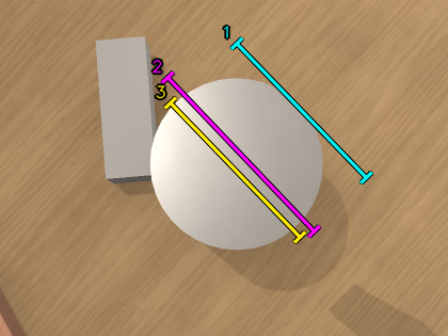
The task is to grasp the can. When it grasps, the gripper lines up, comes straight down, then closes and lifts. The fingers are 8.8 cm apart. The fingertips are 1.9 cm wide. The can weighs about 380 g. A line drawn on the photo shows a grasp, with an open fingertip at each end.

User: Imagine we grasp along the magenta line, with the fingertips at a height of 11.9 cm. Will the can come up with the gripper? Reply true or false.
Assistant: false
